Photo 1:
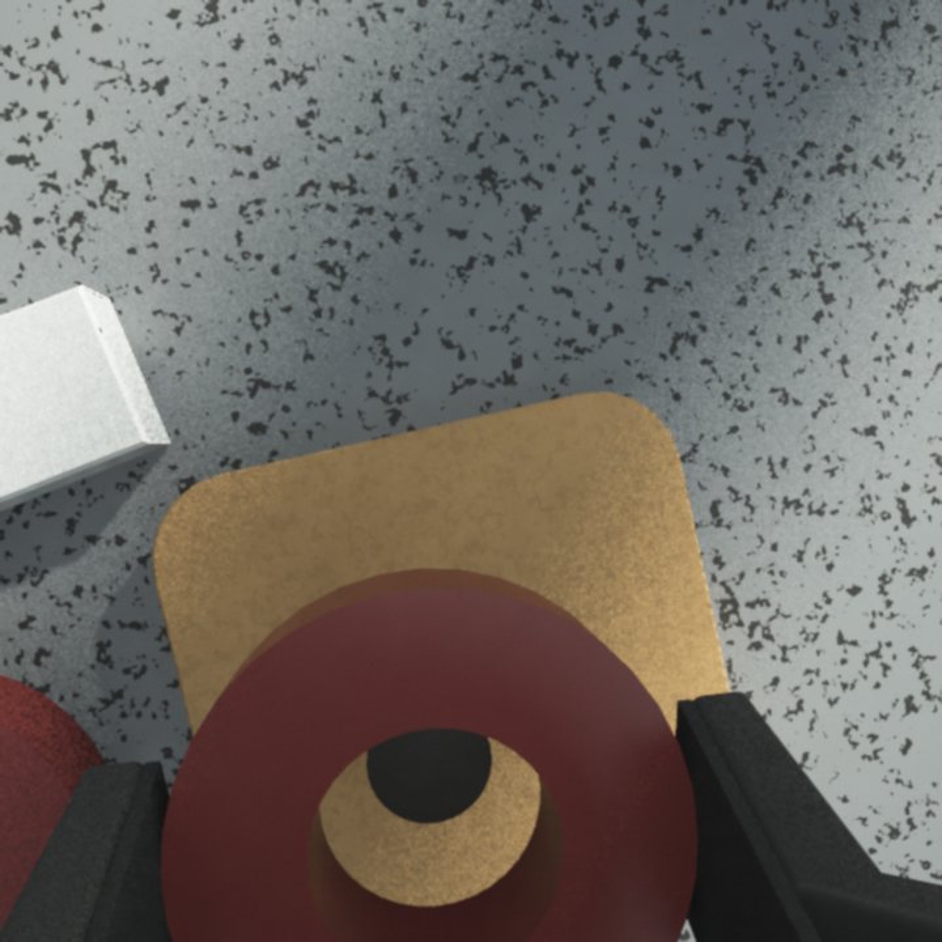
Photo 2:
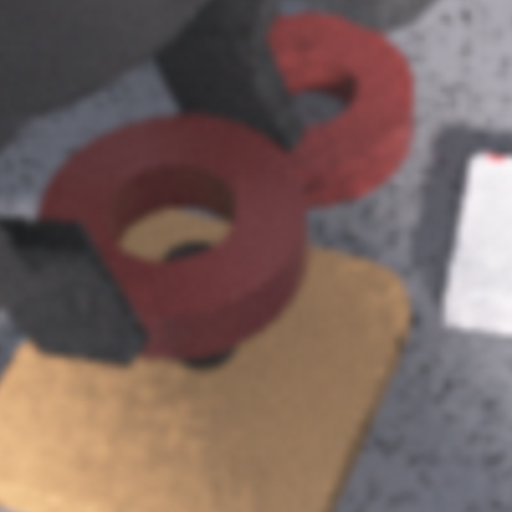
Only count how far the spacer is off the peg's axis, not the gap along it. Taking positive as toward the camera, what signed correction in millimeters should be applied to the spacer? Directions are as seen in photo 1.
+3.5 mm
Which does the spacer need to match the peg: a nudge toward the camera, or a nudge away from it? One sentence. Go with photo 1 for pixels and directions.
It needs a nudge toward the camera.
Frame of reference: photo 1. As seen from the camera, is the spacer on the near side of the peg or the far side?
far
